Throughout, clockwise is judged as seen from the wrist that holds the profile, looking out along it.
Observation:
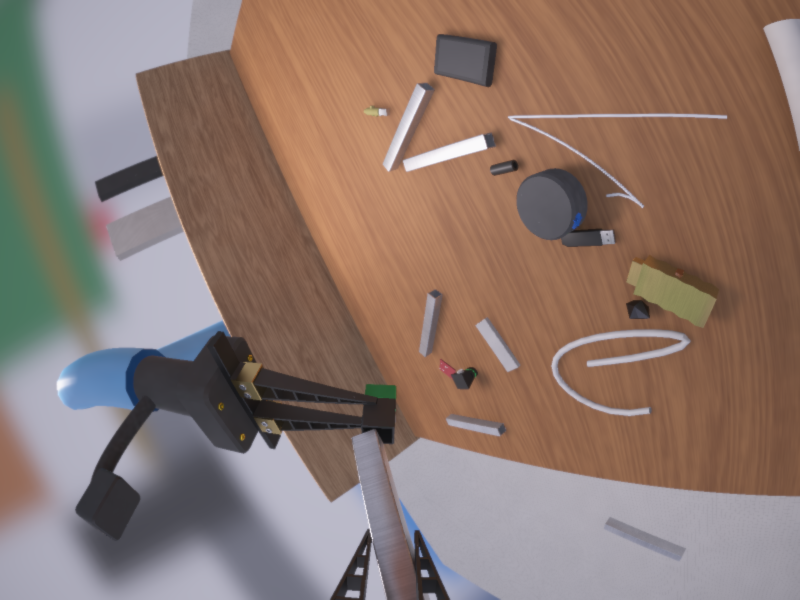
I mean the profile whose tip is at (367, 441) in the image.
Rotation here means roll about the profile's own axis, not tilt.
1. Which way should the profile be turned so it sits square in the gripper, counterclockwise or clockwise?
Clockwise
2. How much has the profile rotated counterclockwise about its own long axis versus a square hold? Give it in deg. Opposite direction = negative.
19
